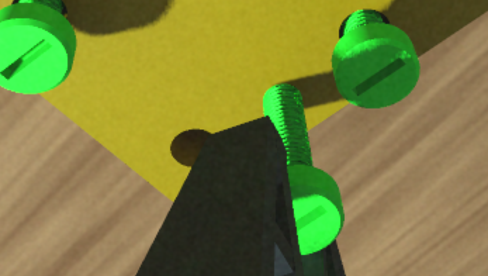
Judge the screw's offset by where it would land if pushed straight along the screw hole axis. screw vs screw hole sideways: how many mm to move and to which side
13 mm, left
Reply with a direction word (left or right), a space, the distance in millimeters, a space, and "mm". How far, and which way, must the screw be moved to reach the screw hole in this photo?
left 13 mm
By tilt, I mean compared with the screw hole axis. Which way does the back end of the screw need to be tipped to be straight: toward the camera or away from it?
The back end needs to be tipped away from the camera.
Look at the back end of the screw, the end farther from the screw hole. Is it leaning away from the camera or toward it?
Toward it
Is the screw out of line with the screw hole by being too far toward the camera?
Yes
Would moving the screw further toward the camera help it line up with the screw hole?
No
